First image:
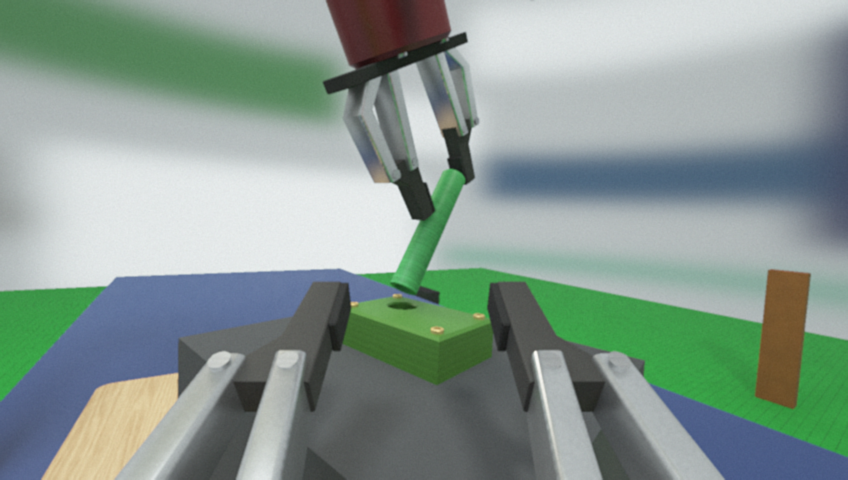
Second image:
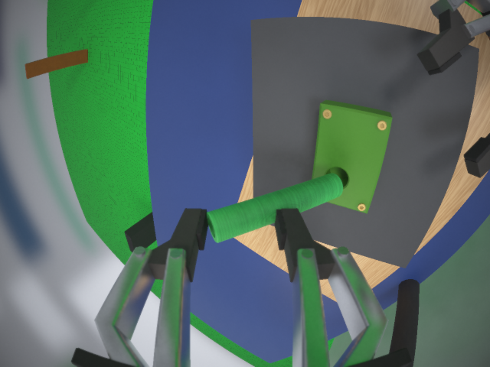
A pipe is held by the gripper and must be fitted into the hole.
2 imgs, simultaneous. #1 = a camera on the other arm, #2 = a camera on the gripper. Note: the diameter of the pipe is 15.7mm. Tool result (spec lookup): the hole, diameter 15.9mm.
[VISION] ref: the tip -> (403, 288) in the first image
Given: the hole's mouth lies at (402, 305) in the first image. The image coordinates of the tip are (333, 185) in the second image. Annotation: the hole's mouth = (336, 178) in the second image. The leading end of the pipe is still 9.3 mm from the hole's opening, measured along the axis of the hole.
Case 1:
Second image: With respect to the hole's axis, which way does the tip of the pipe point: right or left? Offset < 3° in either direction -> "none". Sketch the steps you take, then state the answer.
Tip at (333, 185)
50 mm back along its center line: (265, 210)
If it were straight, that would be at (310, 235)
The difference has a component of 54.7 px left
At about 2.04 px/mm, that's 54.7 / 2.04 = 26.8 mm
Its tail end leans asin(26.8 / 50) = 32° that way, so its tip points right
Final answer: Right
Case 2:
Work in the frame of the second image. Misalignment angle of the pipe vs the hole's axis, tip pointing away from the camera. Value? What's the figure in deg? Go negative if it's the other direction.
-8
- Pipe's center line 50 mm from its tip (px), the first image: (436, 214)
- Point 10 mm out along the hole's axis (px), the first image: (403, 287)
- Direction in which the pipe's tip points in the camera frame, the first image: [-0.39, 0.84, -0.38]
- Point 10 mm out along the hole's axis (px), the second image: (333, 185)
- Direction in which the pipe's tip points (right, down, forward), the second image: [0.91, -0.25, 0.34]
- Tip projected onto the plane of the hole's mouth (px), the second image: (336, 178)
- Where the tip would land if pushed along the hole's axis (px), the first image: (402, 305)
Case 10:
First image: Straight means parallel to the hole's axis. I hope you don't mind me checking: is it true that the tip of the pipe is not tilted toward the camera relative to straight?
No
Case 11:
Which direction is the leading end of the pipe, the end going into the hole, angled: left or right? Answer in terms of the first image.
left
